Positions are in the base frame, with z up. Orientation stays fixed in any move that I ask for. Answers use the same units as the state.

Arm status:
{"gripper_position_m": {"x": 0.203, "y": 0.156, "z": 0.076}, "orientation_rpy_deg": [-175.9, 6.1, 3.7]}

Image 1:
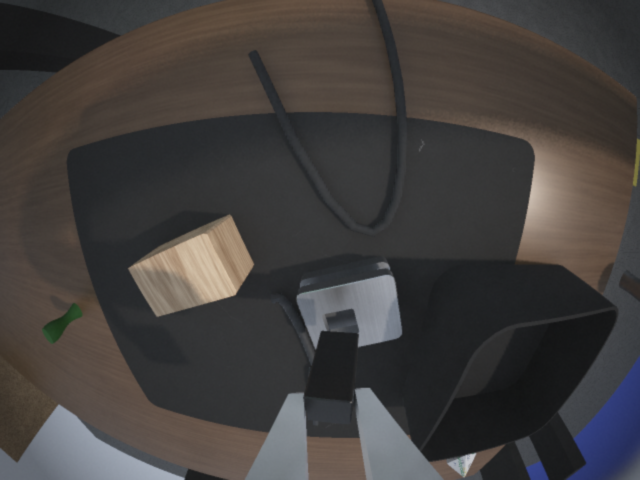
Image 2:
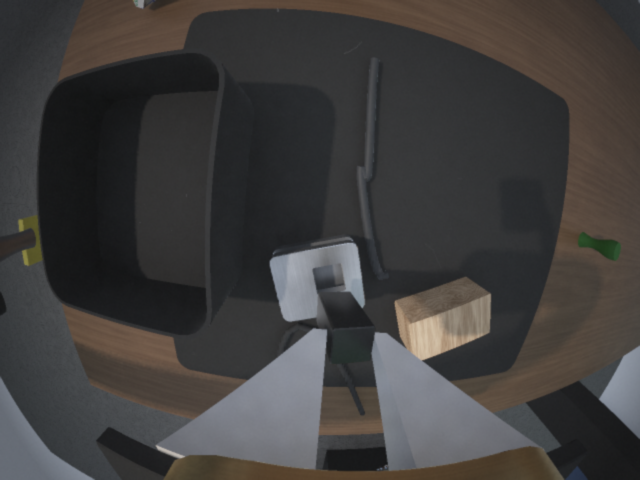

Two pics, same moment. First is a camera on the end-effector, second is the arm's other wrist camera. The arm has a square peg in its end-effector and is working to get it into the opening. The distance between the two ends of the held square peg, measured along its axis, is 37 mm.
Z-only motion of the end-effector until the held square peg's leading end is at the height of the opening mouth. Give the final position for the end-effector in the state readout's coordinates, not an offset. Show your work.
Now at {"x": 0.203, "y": 0.156, "z": 0.076}
Move by {"x": 0.000, "y": 0.000, "z": -0.023}
x: 0.203 + 0.000 = 0.203
y: 0.156 + 0.000 = 0.156
z: 0.076 - 0.023 = 0.053
Final answer: {"x": 0.203, "y": 0.156, "z": 0.053}

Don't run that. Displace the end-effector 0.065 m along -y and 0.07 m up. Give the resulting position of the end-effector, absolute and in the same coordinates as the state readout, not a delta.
{"x": 0.203, "y": 0.091, "z": 0.146}
